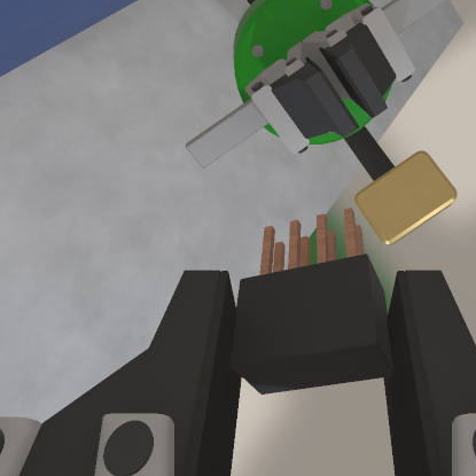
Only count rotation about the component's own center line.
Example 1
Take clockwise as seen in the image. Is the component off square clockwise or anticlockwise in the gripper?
Anticlockwise

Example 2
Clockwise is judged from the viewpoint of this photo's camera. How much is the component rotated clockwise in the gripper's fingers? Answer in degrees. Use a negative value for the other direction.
-19

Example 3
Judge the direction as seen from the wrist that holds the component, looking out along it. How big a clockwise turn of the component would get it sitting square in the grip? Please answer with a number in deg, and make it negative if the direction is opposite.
19
